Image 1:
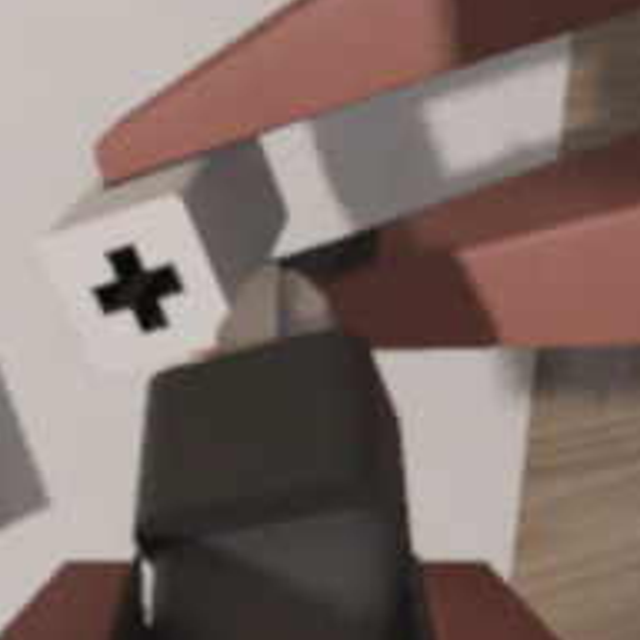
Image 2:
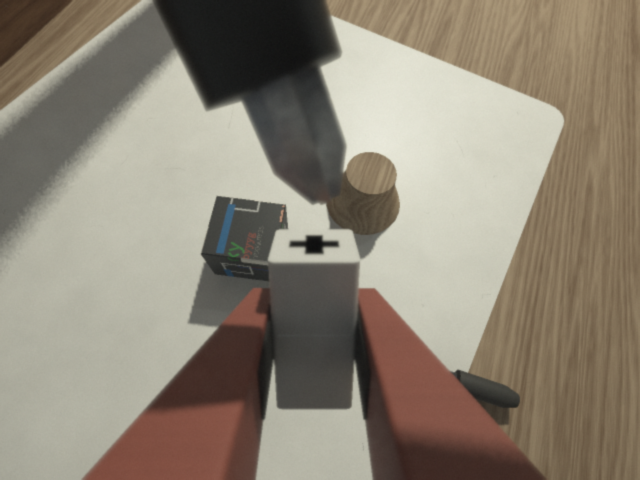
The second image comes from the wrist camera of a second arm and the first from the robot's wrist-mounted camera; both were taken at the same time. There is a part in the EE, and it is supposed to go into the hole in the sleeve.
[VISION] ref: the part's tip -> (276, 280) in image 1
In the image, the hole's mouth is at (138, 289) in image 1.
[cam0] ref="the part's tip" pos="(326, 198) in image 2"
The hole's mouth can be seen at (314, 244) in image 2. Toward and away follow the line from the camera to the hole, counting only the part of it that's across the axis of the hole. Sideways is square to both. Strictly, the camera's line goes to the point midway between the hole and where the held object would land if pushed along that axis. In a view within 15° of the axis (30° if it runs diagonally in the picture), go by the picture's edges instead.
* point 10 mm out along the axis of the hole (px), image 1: (118, 318)
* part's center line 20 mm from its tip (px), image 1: (276, 404)
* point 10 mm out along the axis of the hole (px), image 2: (314, 209)
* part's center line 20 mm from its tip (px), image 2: (282, 87)
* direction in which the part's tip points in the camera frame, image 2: [0.36, 0.85, 0.39]
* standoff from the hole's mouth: 20.1 mm
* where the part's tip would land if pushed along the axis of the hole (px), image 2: (324, 293)
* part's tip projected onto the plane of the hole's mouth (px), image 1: (300, 223)

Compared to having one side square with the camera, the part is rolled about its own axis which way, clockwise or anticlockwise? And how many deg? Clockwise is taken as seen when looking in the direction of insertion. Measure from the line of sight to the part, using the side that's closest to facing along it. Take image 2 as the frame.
clockwise, 8°

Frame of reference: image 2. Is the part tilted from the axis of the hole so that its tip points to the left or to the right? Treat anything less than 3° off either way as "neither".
right

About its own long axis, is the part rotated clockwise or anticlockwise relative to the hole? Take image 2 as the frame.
clockwise

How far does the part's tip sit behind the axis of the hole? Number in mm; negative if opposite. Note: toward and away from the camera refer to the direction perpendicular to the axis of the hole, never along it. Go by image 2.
-26.0

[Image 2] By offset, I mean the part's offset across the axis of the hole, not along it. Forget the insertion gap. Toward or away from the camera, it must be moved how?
Away from the camera

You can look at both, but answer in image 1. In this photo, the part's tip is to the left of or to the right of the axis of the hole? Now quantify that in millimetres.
right, 15.2 mm

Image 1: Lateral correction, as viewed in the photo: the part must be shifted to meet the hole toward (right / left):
Left
